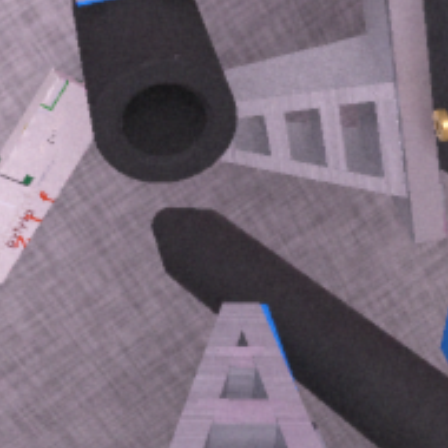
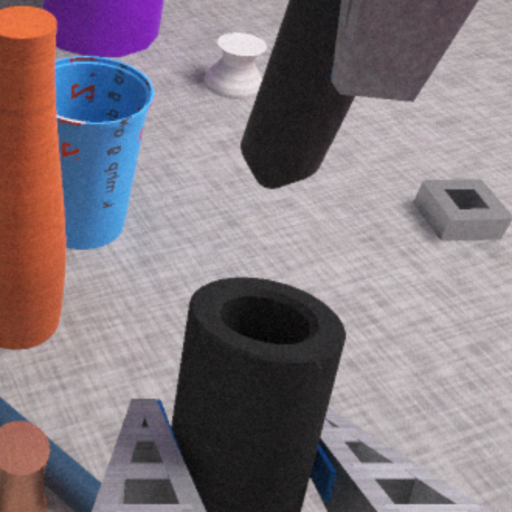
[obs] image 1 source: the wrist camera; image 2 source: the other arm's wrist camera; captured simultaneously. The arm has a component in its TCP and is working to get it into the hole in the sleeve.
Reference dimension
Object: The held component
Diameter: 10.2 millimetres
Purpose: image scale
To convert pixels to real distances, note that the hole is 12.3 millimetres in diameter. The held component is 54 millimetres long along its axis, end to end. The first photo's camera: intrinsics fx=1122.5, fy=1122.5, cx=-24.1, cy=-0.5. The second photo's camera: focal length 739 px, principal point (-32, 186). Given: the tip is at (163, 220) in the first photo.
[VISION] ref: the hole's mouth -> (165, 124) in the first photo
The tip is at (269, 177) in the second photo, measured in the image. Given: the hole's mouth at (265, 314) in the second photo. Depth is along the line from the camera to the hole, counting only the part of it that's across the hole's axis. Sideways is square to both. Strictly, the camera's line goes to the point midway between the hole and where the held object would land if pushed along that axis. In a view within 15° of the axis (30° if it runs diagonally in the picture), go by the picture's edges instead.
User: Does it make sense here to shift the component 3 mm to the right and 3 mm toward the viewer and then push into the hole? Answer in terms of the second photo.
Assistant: Not yet. Tilt the component's tail end 8° to the left and 30° away from the viewer, pivoting on its tip. Then make that move, and push it straight in.
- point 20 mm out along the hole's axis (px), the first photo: (187, 205)
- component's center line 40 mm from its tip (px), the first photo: (412, 411)
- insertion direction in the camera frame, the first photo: [0.01, -0.43, 0.90]
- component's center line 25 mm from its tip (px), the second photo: (325, 45)
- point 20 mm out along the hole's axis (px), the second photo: (290, 188)
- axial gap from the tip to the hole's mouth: 20 mm
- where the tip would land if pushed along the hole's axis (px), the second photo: (246, 300)
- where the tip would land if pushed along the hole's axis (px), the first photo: (143, 137)
